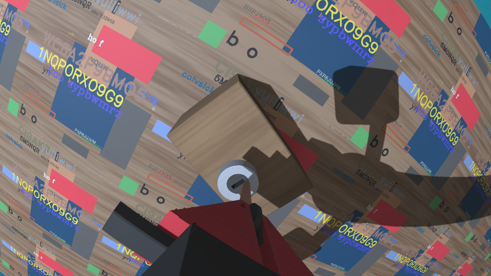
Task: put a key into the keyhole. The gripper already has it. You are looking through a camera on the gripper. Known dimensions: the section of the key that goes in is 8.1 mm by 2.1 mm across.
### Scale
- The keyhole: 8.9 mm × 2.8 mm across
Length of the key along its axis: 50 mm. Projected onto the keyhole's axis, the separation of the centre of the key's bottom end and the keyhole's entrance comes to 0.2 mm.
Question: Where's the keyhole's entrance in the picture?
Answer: [238, 184]

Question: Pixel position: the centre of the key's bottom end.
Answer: [244, 184]

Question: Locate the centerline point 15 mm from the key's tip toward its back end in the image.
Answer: [244, 196]

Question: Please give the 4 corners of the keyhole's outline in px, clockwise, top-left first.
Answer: [230, 186], [242, 178], [245, 181], [233, 189]

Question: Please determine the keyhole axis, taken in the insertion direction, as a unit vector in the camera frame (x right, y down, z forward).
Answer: [-0.02, -0.35, 0.94]

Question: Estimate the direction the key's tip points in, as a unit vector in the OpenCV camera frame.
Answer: [0.00, -0.32, 0.95]

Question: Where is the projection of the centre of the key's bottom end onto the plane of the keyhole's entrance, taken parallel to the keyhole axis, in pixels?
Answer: [244, 184]

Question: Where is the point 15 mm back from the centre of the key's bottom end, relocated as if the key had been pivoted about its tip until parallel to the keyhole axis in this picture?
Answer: [245, 197]

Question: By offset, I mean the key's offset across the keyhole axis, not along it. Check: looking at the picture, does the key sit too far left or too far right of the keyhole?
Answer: Too far right

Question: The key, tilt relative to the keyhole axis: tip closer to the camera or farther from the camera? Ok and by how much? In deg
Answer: Farther, 2 degrees

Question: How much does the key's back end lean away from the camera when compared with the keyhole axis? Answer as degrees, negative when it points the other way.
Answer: -2

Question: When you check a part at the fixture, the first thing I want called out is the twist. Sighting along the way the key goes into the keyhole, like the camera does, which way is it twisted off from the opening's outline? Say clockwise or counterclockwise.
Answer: counterclockwise

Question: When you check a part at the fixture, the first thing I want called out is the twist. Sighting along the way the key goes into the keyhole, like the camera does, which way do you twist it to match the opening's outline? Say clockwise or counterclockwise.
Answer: clockwise

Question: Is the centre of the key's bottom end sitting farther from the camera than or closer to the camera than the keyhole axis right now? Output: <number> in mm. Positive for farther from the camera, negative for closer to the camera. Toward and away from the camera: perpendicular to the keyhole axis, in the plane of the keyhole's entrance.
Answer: +0.4
